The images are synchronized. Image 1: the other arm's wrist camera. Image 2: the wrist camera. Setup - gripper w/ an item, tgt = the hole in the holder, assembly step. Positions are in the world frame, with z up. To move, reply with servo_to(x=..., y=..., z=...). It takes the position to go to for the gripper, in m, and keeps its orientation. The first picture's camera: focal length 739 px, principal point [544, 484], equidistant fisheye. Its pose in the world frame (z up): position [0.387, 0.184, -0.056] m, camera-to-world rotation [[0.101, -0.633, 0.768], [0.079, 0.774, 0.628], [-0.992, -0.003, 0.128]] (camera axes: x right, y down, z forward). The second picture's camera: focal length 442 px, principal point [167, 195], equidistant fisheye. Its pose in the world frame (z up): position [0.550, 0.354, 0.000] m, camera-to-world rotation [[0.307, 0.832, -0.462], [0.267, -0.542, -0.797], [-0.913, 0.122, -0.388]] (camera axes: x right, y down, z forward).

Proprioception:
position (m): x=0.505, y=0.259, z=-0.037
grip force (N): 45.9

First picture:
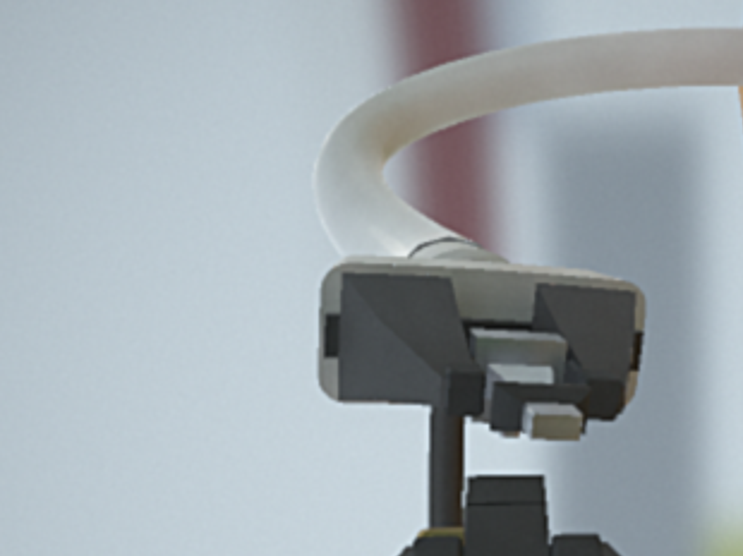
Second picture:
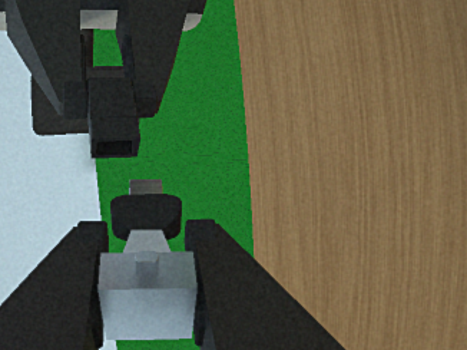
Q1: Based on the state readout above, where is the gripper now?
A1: x=0.505, y=0.259, z=-0.037
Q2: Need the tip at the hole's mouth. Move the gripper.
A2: servo_to(x=0.497, y=0.267, z=-0.029)
